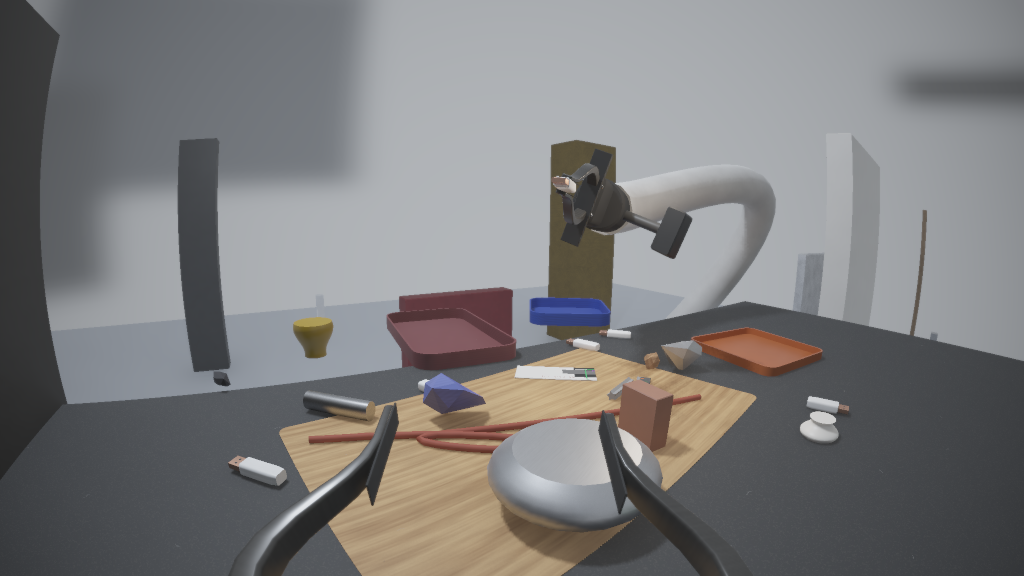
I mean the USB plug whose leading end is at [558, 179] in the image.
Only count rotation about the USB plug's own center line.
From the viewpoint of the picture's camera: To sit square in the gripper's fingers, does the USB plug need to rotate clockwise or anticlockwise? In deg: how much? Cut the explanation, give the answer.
Clockwise, 15 degrees
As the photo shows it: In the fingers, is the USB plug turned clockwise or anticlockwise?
Anticlockwise
